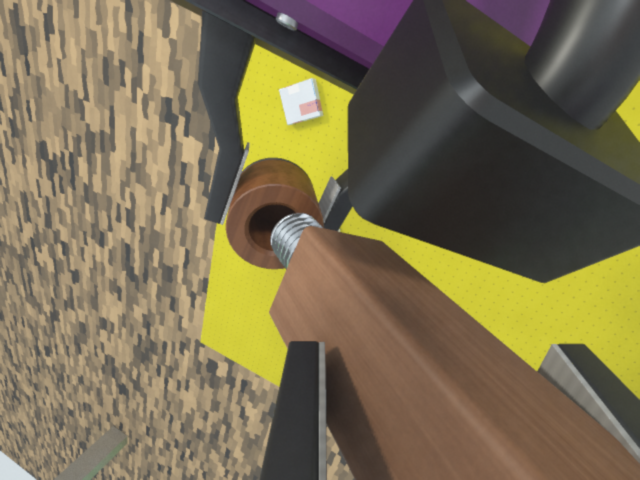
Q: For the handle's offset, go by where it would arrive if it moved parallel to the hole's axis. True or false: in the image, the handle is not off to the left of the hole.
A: True
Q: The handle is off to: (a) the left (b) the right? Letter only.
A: b
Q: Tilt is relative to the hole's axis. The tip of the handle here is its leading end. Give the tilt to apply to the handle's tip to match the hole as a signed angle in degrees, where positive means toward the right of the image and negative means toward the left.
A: +18°
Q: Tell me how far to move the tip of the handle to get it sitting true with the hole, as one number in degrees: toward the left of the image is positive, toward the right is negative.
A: -18°
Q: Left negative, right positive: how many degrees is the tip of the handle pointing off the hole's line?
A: -18°
